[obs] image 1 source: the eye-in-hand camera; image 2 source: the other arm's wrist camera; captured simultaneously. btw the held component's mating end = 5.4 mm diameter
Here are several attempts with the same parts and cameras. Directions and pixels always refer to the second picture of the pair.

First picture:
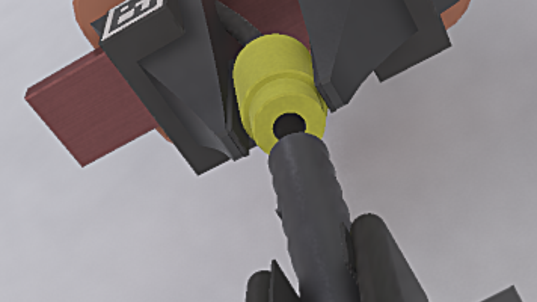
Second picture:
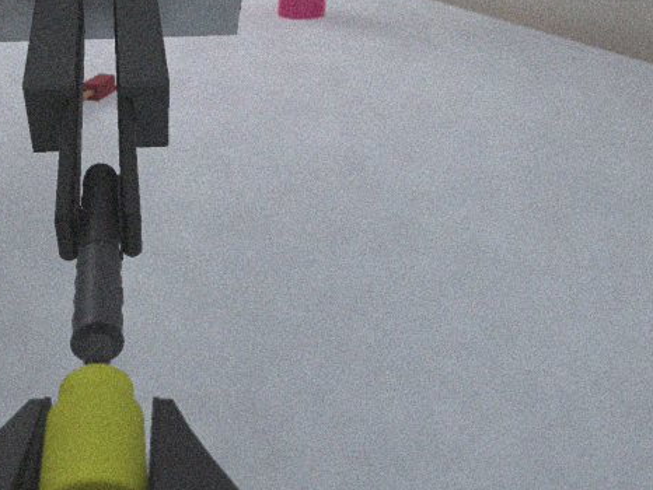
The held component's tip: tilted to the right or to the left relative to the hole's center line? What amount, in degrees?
0°
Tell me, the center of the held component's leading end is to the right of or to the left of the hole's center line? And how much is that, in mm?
0 mm
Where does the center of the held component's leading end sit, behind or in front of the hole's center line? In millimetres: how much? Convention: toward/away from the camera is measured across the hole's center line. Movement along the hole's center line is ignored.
0 mm
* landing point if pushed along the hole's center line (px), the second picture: (96, 390)

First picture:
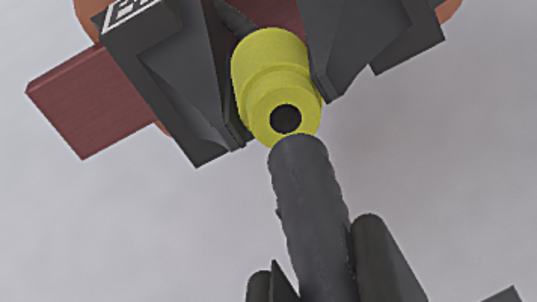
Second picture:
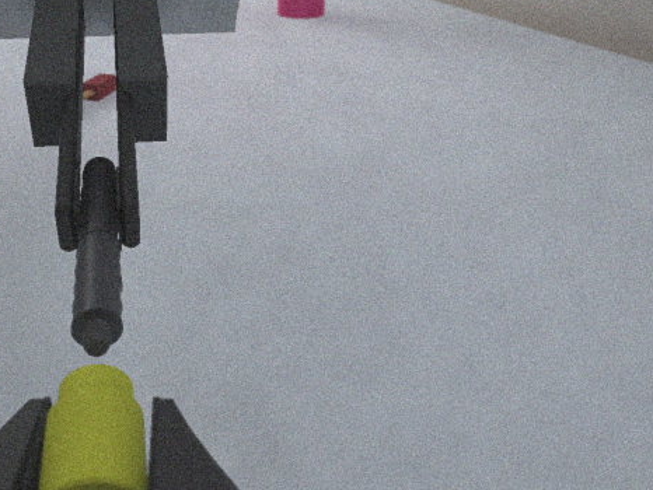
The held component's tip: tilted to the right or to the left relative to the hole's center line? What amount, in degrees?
0°
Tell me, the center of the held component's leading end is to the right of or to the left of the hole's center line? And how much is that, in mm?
0 mm
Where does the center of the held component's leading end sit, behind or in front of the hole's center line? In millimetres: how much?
0 mm
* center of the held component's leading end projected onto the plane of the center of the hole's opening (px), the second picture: (95, 390)

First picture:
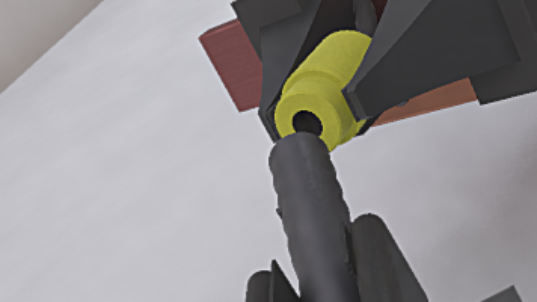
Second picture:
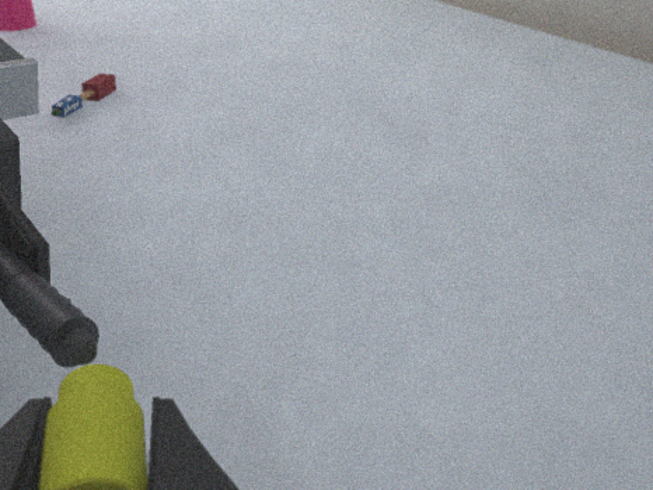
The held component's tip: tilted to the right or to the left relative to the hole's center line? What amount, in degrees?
27° right
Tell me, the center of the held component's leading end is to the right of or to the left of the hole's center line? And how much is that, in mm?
2 mm left
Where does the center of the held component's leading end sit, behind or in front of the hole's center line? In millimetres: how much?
0 mm
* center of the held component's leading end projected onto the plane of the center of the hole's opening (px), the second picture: (85, 389)
